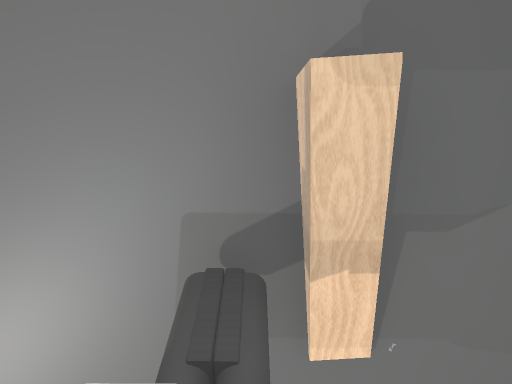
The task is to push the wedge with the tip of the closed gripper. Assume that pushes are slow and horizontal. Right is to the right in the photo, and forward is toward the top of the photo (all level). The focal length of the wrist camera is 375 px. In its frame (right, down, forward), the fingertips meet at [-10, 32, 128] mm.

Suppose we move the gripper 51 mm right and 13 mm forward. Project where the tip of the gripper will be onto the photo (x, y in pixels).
[375, 250]

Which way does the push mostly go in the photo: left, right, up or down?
right

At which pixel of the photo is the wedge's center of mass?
[340, 189]

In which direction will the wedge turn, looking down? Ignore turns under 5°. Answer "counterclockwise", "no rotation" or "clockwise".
counterclockwise
